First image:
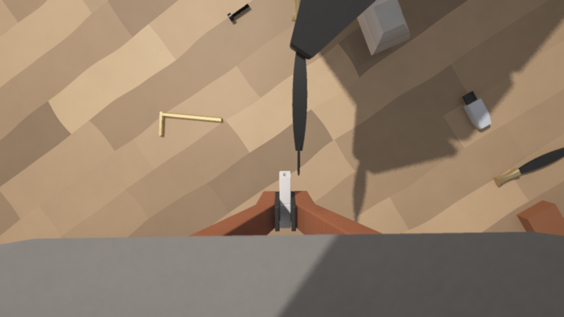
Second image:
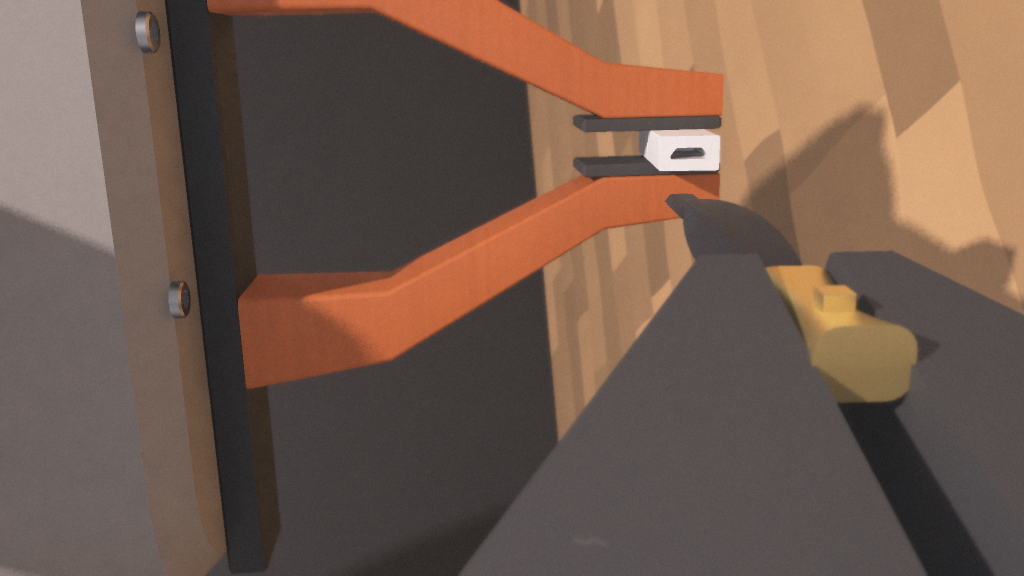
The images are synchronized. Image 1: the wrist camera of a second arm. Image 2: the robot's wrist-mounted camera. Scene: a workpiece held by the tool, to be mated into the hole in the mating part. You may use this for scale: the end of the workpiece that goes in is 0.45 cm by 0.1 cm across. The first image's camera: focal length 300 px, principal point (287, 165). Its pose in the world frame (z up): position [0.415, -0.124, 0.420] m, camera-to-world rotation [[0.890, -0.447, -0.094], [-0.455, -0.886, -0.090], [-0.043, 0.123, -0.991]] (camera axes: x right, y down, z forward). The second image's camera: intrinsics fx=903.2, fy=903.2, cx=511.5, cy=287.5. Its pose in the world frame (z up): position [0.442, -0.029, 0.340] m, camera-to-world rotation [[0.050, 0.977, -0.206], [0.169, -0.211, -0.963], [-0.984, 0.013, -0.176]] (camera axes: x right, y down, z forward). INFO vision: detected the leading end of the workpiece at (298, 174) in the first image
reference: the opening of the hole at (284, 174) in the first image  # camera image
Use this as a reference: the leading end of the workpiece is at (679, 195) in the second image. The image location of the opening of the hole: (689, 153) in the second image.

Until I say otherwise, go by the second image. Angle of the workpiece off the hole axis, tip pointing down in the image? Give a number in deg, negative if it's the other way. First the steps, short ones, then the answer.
Tip at (679, 195)
50 mm back along its center line: (789, 296)
If it were straight, that would be at (774, 289)
The difference has a component of 7.1 px down in the image
At about 11.7 px/mm, that's 7.1 / 11.7 = 0.6 mm
Its tail end leans asin(0.6 / 50) = 1° that way, so its tip points up in the image
Answer: -1

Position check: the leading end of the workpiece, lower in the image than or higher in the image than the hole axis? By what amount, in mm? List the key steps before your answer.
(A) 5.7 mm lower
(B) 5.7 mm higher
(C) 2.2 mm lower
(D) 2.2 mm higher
Tip at (679, 195), hole at (689, 153)
Gap along the axis ≈ 0.2 mm
Pushed straight in, it lands at (678, 195)
Its miss has a component of 42.1 px down in the image
Scale that way ≈ 7.37 px/mm
Offset = 42.1 / 7.37 = 5.7 mm
Answer: A

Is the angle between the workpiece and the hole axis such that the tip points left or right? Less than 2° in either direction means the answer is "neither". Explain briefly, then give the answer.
Tip at (679, 195)
50 mm back along its center line: (789, 296)
If it were straight, that would be at (774, 289)
The difference has a component of 15.6 px right
At about 12.15 px/mm, that's 15.6 / 12.15 = 1.3 mm
Its tail end leans asin(1.3 / 50) = 1° that way, so its tip points left
Answer: neither
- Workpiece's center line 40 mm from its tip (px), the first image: (299, 75)
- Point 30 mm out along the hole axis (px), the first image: (284, 102)
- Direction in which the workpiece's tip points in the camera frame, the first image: [0.00, 0.96, 0.29]
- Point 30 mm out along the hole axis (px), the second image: (738, 185)
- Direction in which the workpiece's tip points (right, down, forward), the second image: [0.00, -0.27, 0.96]
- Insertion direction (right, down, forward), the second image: [0.02, -0.25, 0.97]
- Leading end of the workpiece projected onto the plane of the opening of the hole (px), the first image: (298, 175)

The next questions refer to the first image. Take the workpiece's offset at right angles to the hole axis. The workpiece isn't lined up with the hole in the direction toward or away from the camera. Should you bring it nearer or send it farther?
Farther

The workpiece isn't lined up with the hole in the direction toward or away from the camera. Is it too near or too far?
Too near
